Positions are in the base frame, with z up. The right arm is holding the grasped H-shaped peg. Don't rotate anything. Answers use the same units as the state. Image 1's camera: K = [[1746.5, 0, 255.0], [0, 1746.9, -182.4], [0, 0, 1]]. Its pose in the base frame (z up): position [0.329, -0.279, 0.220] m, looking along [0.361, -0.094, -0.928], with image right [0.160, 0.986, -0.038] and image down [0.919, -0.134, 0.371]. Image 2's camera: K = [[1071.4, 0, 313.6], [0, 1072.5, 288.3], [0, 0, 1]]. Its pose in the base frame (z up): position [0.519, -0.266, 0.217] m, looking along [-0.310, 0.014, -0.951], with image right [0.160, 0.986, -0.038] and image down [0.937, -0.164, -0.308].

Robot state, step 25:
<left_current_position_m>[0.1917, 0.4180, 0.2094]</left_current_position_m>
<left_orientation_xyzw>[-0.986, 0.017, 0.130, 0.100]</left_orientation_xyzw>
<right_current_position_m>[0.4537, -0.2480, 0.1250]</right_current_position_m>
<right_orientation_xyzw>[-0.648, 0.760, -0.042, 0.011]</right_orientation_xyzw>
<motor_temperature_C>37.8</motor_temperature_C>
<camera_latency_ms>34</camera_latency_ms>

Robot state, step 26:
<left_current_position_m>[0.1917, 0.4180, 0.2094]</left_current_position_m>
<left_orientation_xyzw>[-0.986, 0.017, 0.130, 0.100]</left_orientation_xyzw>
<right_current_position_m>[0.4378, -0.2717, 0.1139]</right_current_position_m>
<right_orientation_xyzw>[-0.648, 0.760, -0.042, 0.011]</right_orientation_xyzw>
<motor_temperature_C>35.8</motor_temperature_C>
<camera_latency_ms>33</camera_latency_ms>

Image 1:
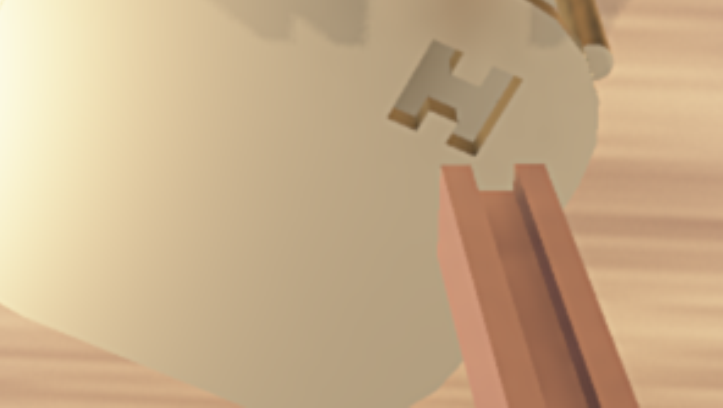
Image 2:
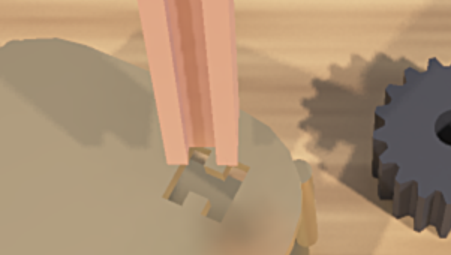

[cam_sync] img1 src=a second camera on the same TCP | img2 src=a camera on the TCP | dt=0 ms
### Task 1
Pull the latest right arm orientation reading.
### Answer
[-0.648, 0.760, -0.042, 0.011]
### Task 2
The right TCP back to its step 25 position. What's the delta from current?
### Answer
[0.0159, 0.0237, 0.0111]
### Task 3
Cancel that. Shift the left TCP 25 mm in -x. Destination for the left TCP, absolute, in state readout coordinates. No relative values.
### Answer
[0.1667, 0.4180, 0.2094]
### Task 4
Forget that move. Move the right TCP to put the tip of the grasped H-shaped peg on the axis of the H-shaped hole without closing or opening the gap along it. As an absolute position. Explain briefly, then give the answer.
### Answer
Now at [0.4378, -0.2717, 0.1139]
Move by [-0.0013, -0.0023, 0.0000]
x: 0.4378 - 0.0013 = 0.4365
y: -0.2717 - 0.0023 = -0.2740
z: 0.1139 + 0.0000 = 0.1139
Final answer: [0.4365, -0.2740, 0.1139]
